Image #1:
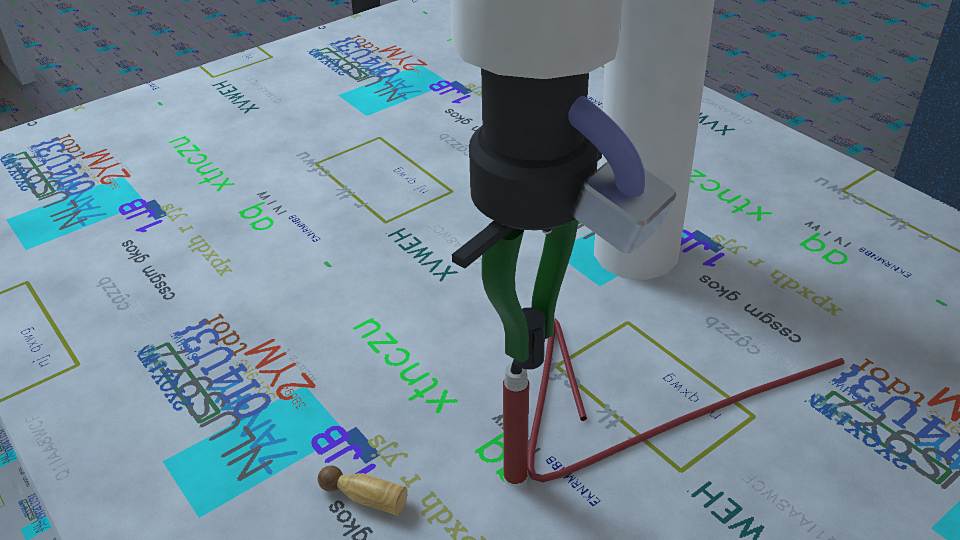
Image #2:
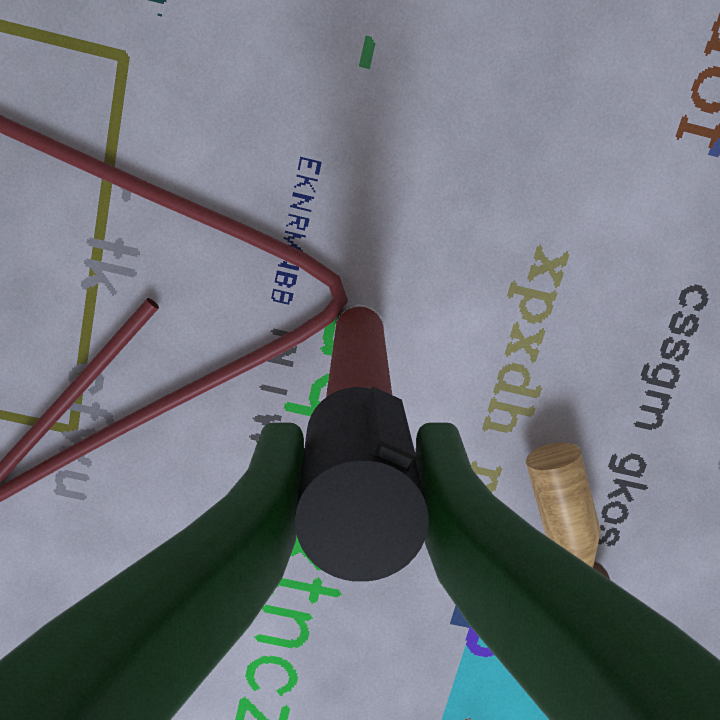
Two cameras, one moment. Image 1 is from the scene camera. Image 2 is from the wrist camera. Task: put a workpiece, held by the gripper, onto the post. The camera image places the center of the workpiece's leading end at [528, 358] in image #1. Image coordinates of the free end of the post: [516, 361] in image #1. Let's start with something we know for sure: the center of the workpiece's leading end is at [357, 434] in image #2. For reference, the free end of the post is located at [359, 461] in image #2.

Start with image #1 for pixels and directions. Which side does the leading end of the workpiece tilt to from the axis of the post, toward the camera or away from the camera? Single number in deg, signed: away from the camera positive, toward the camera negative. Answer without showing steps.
2
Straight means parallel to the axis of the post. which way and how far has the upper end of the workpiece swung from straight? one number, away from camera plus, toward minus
-2°
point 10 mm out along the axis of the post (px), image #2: [359, 483]
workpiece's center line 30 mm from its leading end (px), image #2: [361, 508]
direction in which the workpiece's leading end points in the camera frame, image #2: [-0.02, -0.26, 0.97]
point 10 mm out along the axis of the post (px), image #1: [516, 350]
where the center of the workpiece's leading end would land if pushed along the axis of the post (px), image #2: [357, 418]
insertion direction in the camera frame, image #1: [0.02, 0.76, 0.65]
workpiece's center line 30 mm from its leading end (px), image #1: [529, 323]
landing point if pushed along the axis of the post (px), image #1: [528, 368]
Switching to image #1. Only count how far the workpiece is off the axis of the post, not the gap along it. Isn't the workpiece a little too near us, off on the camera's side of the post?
Yes
